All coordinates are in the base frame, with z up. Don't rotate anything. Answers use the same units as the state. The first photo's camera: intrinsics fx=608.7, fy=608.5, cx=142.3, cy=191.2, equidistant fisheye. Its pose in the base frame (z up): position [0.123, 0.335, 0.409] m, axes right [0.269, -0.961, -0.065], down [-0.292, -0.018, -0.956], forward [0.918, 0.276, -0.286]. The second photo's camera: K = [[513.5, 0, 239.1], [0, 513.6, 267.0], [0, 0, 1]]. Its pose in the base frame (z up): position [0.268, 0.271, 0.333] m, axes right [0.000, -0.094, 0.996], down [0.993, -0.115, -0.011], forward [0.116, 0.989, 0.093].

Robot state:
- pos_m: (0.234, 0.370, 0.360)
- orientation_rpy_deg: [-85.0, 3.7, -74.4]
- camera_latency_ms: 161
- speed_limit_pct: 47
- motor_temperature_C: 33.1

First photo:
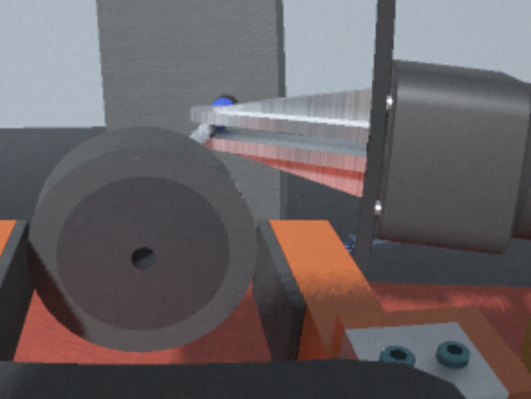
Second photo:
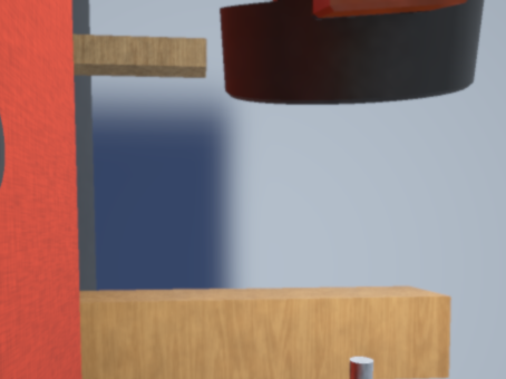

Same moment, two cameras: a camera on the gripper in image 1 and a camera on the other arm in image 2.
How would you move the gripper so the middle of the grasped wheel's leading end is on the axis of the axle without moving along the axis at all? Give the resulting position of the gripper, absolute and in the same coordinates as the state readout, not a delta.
(0.234, 0.370, 0.365)
